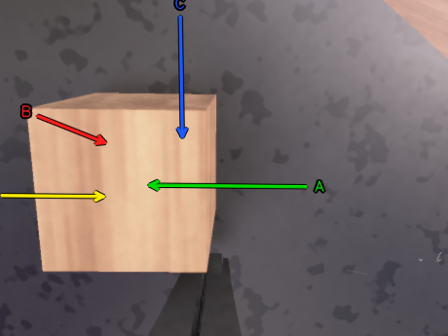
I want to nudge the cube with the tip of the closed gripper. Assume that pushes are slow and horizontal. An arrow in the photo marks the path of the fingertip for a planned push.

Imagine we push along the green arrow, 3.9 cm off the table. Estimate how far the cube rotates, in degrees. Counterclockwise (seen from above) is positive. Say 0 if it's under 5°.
0

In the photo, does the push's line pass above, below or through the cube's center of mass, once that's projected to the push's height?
Through it

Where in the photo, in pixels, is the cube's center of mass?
(142, 169)

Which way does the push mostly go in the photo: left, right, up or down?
left
